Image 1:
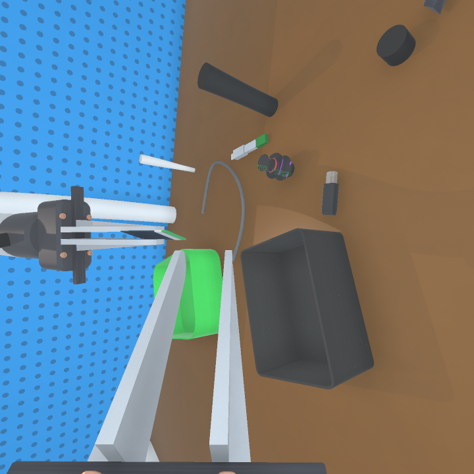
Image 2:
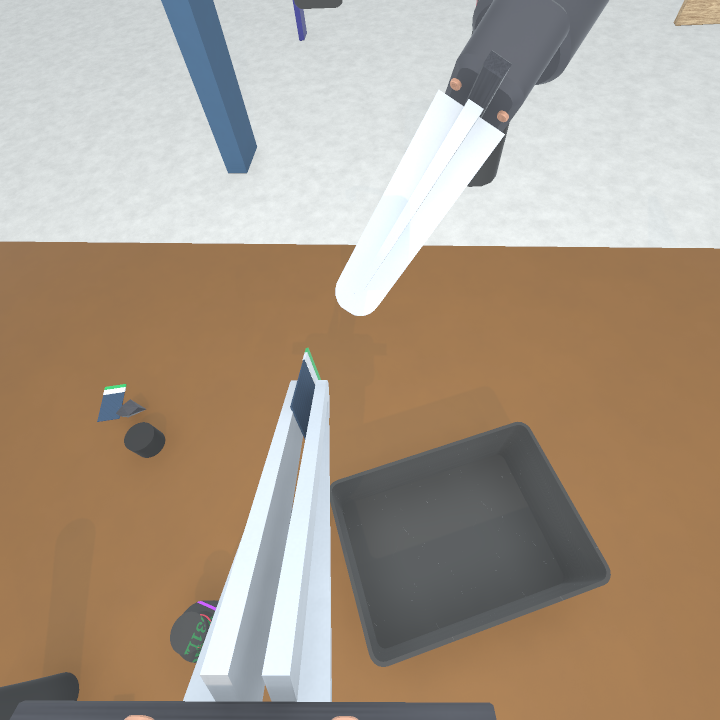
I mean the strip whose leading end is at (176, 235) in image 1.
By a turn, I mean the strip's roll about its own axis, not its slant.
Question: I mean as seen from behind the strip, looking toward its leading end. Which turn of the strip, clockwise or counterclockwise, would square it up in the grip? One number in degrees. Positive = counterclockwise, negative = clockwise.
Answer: -16
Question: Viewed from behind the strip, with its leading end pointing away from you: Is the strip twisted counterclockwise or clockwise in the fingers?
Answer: counterclockwise
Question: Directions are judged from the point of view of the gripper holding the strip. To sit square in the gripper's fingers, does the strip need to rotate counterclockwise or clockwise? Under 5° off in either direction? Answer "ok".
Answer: clockwise
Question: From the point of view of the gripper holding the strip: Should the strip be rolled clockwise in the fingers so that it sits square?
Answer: yes
